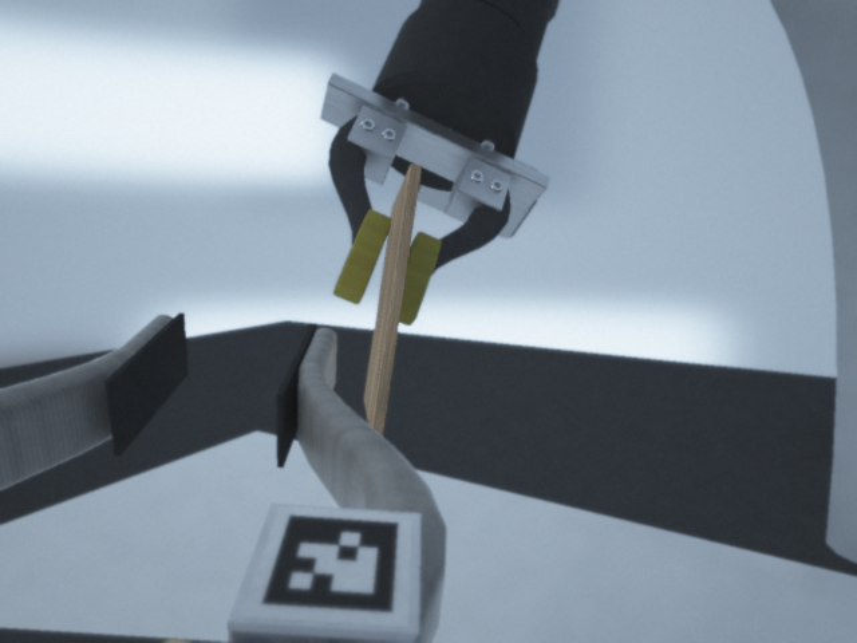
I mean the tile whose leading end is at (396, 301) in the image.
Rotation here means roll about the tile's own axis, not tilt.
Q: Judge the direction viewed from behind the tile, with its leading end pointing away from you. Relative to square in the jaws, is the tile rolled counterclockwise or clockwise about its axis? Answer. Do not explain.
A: clockwise

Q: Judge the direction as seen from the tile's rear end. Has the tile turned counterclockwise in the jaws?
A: no

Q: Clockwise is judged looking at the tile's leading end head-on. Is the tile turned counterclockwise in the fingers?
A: yes

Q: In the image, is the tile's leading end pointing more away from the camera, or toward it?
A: toward

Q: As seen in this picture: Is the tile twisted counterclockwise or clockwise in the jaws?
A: counterclockwise
